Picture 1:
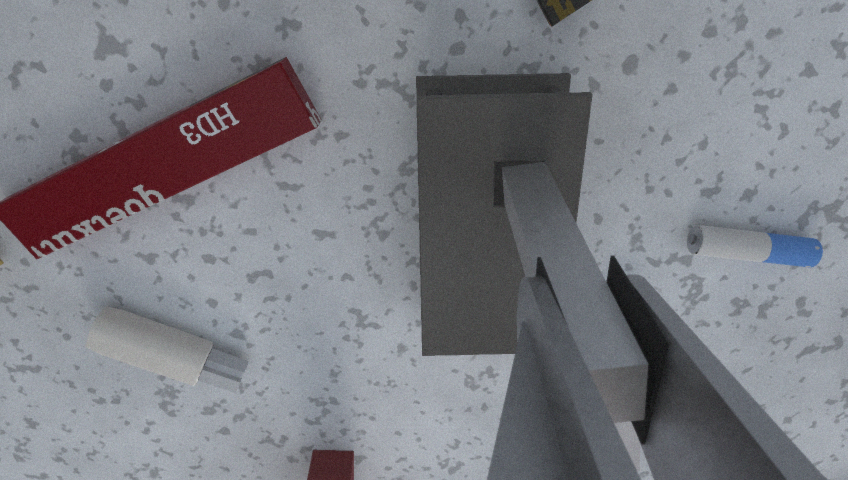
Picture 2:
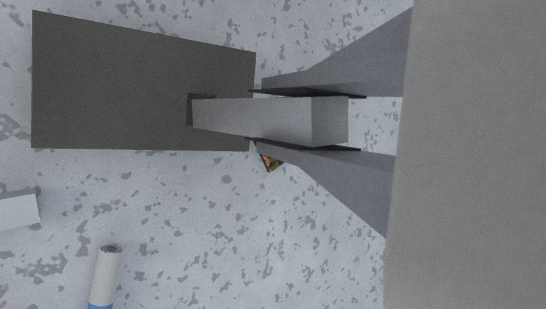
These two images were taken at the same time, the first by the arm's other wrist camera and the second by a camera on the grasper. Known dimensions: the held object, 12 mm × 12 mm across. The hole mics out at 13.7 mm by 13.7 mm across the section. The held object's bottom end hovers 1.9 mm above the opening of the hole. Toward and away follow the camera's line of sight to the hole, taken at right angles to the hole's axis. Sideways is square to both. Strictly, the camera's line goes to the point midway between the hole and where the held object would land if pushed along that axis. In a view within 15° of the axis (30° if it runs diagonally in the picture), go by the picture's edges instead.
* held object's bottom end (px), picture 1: [524, 184]
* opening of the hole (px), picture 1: [518, 184]
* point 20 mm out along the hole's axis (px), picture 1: [530, 214]
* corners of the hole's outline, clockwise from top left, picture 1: [495, 162], [543, 161], [540, 205], [493, 206]
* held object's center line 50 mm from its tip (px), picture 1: [562, 281]
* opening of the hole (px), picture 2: [202, 109]
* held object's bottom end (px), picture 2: [205, 113]
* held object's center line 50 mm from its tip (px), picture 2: [263, 116]
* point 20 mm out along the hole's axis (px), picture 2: [221, 111]
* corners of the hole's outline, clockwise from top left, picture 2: [188, 92], [217, 95], [215, 125], [186, 124]
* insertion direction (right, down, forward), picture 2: [-0.55, -0.13, 0.83]
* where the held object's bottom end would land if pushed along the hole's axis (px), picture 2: [203, 112]
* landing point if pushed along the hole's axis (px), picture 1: [523, 181]
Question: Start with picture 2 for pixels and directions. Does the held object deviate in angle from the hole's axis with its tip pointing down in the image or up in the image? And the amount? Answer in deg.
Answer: down, 1°
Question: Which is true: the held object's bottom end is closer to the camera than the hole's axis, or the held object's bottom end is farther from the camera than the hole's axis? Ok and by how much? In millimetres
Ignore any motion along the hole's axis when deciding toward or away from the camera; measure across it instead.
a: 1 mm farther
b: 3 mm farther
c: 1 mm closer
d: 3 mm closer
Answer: a
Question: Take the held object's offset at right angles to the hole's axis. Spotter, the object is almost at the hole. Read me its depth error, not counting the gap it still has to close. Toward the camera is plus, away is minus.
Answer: -1 mm
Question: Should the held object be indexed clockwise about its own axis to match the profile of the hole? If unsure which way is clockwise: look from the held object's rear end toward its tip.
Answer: yes
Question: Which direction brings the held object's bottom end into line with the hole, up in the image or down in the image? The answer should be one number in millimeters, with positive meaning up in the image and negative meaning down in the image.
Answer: +1
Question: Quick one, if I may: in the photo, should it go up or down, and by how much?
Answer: Up, 1 mm
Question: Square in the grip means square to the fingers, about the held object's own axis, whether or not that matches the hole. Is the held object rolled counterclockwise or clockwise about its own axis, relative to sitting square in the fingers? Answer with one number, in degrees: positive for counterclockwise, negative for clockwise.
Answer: +7
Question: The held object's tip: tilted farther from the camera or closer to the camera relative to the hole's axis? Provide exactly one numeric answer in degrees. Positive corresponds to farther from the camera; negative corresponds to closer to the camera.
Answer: +1
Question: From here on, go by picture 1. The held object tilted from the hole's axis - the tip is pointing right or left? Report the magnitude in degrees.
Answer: right, 1°
